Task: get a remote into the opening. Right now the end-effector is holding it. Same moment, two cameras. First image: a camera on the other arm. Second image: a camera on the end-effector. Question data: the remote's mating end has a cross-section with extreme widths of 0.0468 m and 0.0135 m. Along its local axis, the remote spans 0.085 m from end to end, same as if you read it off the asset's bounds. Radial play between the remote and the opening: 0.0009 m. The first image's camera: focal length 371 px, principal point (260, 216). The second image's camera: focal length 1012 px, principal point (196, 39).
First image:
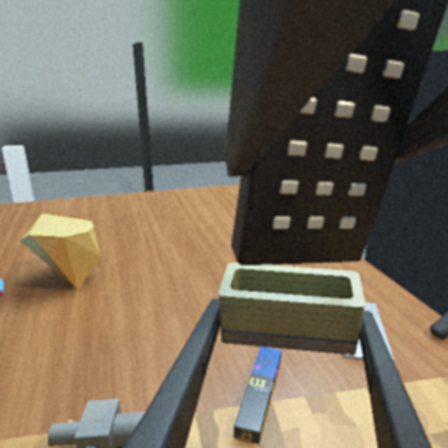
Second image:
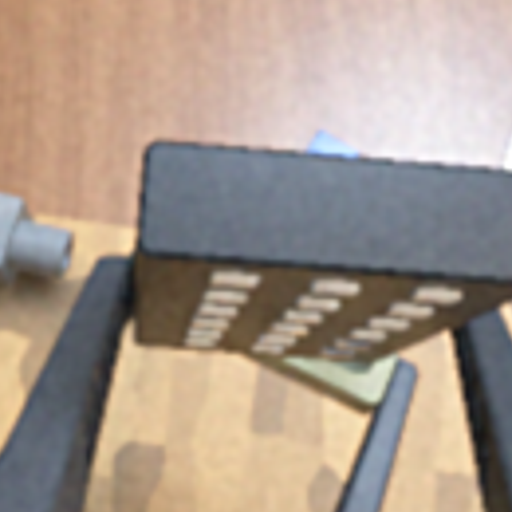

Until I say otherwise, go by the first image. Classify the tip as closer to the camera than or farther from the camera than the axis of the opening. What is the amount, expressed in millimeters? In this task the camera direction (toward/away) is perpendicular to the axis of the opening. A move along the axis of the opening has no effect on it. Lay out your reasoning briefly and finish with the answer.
The first image: tip at (296, 254), opening at (291, 282)
The second image: tip at (257, 319), opening at (272, 293)
Let g be the gap along the axis, d the offset away from the first image's camera, and s the offset to the right in the first image
s ≈ 1.4 mm
In the first image it looks 10.2 mm out along the axis: 0.8 g + 0.6 d = 10.2
In the second image it looks -4.7 mm out along the axis: 0.21 g + 0.88 d - 0.42 s = -4.7
Solving: g = 19.8 mm, d = -9.4 mm
Answer: 9.4 mm closer
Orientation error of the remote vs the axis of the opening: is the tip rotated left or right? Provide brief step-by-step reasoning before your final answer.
Tip at (296, 254)
50 mm back along its center line: (330, 114)
If it were straight, that would be at (306, 111)
The difference has a component of 24.7 px right
At about 3.4 px/mm, that's 24.7 / 3.4 = 7.3 mm
Its tail end leans asin(7.3 / 50) = 8° that way, so its tip points left
Answer: Left
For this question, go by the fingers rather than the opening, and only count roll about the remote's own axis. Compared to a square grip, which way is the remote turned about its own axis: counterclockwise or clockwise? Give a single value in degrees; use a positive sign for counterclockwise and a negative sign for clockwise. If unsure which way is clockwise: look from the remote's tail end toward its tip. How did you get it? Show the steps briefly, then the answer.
Across its tip, its midline runs from (235, 255) to (352, 252)
Square in the fingers, that would run from (235, 256) to (351, 252)
So it's rolled about 0°
Answer: 0
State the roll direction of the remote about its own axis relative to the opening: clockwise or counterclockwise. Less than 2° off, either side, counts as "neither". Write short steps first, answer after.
Across its tip, its midline runs from (235, 255) to (352, 252)
Matched to the opening, that would run from (235, 242) to (359, 266)
So it's rolled about 22° counterclockwise
Answer: Counterclockwise
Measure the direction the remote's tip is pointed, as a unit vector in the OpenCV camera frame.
[-0.16, 0.88, 0.45]
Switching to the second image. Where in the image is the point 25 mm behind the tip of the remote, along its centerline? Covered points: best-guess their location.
(275, 297)
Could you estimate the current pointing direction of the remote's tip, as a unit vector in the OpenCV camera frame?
[-0.06, 0.39, 0.92]
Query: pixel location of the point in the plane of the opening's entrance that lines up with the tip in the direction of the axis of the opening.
(259, 338)
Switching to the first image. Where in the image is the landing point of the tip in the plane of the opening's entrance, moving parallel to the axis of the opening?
(294, 298)
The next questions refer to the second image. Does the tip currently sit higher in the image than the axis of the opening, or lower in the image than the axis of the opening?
Lower
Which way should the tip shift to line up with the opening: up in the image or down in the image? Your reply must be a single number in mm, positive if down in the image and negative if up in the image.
-9.1
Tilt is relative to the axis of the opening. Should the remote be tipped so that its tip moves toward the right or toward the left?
Its tip should move toward the right.
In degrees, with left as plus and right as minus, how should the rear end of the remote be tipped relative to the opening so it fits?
+8°
